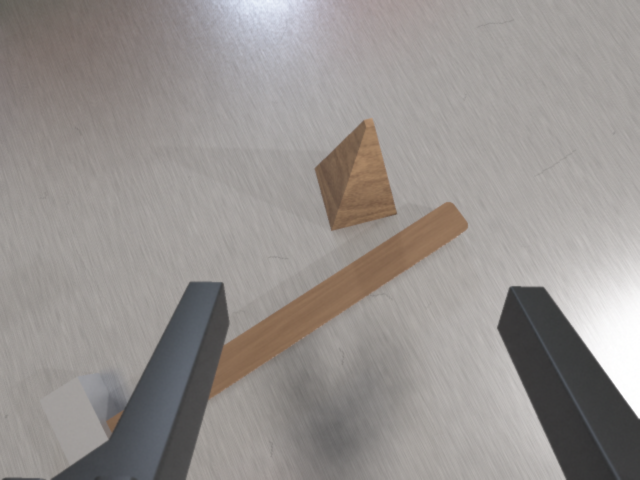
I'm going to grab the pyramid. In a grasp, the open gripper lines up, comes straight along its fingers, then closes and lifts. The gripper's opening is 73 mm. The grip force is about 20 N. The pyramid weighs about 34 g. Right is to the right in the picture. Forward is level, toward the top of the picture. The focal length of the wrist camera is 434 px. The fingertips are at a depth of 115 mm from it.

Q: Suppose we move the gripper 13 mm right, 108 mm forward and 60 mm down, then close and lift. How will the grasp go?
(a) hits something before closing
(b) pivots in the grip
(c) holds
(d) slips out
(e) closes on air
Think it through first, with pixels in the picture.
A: Open fingertips: [295, 73] and [457, 74]
Their height above the table: 80 mm
Way in: clear.
Between the pads: nothing. They close 5 mm to the side of it.
Answer: e

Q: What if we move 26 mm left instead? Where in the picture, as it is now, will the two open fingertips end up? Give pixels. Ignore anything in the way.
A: [128, 304] and [402, 308]

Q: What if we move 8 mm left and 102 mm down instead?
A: [256, 318] and [404, 320]
